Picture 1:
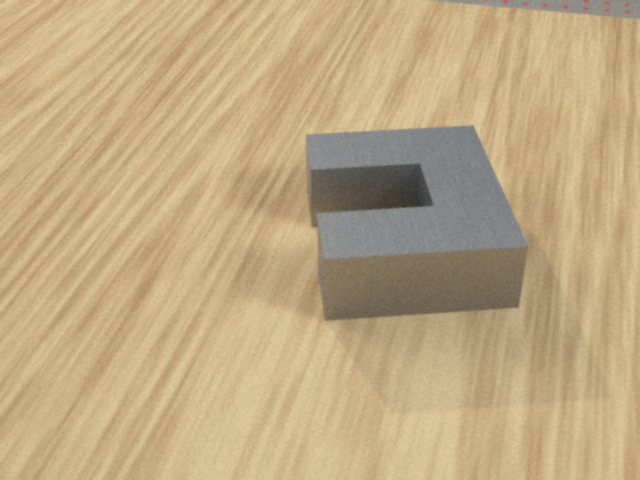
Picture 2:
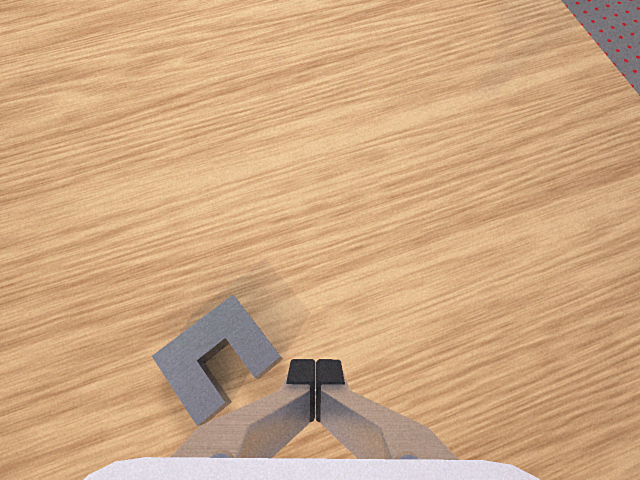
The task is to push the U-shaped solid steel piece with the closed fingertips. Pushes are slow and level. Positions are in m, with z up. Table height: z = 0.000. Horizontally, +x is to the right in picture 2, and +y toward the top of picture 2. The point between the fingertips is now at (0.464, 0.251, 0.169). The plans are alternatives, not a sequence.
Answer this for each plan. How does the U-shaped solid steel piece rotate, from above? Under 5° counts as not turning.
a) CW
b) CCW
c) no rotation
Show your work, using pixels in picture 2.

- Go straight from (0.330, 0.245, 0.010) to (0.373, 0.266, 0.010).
Center of mass: (217, 354)
Path: (136, 394) to (196, 364)
The line of the push goes through the center of mass.
That leaves almost no lever to turn it.
Answer: c

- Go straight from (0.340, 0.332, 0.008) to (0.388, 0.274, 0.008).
Center of mass: (217, 354)
Path: (167, 283) to (218, 355)
The line of the push goes through the center of mass.
That leaves almost no lever to turn it.
Answer: c

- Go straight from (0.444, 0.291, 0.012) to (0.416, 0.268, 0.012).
Center of mass: (217, 354)
Path: (289, 332) to (253, 362)
Looking along the push, its line passes 0.022 m left of the center of mass.
Pushing on the left turns it clockwise.
Answer: a

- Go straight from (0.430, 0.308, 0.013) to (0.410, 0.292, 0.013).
Center of mass: (217, 354)
Path: (272, 310) to (246, 330)
The line of the push goes through the center of mass.
That leaves almost no lever to turn it.
Answer: c
